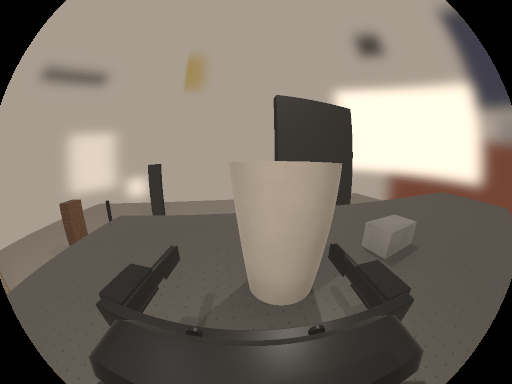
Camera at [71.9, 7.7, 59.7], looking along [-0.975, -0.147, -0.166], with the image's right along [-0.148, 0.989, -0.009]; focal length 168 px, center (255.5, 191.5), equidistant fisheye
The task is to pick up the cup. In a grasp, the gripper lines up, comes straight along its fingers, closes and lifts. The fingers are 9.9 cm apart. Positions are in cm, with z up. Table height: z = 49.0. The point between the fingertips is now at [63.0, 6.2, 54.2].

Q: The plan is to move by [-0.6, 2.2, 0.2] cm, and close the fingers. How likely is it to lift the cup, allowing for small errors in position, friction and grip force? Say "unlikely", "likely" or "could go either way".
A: unlikely
